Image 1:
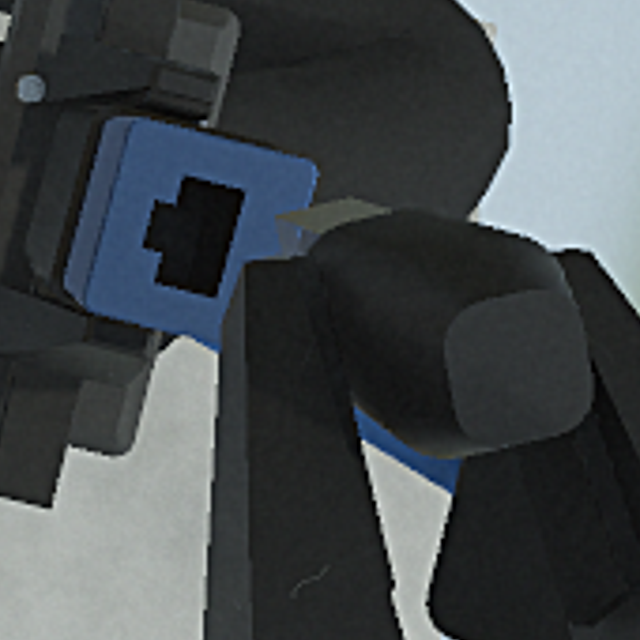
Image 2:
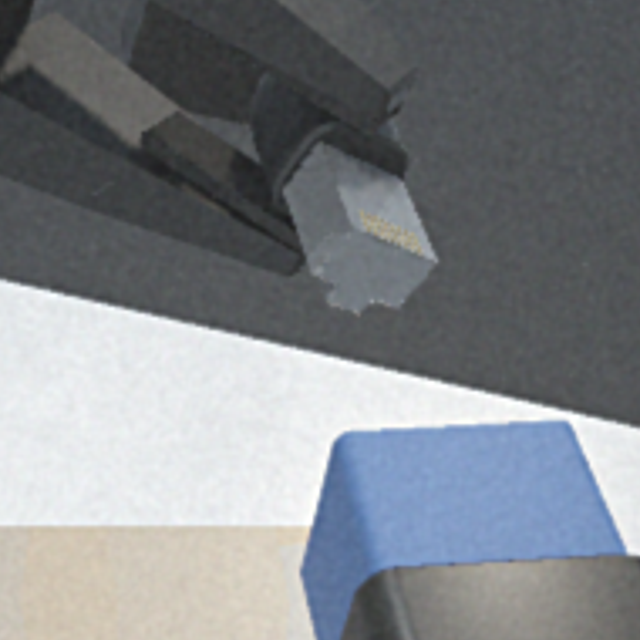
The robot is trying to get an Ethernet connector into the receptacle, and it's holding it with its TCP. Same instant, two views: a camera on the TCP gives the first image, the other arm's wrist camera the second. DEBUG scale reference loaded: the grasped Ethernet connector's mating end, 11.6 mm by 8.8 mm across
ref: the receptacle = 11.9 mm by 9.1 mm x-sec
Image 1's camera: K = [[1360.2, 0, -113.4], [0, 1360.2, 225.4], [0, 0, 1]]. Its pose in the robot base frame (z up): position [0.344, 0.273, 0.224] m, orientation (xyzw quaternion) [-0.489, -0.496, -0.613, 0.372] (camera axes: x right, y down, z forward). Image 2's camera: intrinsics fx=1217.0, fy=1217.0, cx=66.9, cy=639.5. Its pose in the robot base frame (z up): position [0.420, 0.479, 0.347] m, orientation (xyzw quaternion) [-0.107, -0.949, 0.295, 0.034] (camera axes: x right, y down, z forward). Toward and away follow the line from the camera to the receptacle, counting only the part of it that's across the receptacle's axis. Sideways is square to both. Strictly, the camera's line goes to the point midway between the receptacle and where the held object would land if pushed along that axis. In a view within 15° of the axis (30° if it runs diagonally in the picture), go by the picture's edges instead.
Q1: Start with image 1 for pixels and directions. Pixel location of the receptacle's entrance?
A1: (199, 236)

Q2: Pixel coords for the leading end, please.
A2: (324, 272)

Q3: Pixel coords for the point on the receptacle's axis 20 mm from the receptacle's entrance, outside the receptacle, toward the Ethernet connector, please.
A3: (248, 256)

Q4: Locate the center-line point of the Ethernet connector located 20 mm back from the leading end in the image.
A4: (415, 317)

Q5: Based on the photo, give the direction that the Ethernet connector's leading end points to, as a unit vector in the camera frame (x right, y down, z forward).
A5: [0.00, -0.12, 0.99]

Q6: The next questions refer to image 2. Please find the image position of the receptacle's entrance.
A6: (426, 501)

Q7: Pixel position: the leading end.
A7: (376, 270)

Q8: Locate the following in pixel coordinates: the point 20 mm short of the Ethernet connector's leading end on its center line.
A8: (331, 156)

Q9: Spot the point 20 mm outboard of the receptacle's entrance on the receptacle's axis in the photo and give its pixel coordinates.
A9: (379, 356)

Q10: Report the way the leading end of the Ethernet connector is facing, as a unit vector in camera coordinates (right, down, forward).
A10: [0.11, 0.82, -0.56]

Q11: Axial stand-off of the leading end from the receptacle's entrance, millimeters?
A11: 28 mm

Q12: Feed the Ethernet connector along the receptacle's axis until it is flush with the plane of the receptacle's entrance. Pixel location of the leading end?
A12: (444, 469)

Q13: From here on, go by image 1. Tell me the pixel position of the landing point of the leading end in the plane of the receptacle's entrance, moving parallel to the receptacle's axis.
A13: (240, 241)

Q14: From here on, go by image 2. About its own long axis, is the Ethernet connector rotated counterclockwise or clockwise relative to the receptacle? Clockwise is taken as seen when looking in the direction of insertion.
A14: counterclockwise

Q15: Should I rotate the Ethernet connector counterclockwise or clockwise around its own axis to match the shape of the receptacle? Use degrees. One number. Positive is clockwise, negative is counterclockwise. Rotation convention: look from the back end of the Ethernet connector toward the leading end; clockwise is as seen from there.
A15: 28

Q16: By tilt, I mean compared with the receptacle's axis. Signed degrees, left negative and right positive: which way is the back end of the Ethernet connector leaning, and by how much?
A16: -2°

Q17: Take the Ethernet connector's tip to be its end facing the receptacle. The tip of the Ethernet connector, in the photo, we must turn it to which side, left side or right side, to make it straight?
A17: left

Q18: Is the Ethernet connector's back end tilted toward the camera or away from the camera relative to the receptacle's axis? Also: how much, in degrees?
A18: 2° toward

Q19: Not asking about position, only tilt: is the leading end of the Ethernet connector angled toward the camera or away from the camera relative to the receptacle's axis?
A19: away

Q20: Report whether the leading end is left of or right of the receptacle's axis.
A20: right

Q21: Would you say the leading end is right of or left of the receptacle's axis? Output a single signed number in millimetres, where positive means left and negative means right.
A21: -2

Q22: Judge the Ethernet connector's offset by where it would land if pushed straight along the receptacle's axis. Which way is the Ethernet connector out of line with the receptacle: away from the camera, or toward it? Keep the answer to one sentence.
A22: It is out of line toward the camera.

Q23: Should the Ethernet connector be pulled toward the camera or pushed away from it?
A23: pushed

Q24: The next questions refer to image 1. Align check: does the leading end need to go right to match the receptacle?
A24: no

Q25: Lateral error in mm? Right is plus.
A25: 4 mm
